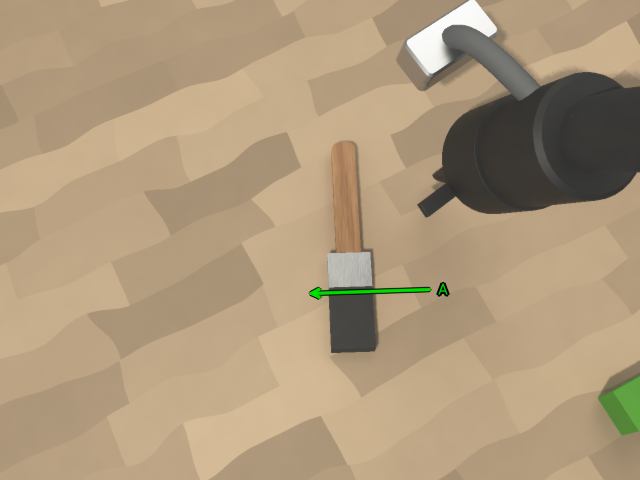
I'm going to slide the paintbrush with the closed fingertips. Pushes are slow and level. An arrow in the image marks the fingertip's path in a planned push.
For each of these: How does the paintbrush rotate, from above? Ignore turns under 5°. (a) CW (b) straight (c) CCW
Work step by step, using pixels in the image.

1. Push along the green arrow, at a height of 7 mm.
Center of mass: [348, 254]
Path: [429, 289] to [311, 293]
Looking along the push, its line passes 29 mm left of the center of mass.
Pushing on the left turns it clockwise.
Answer: a
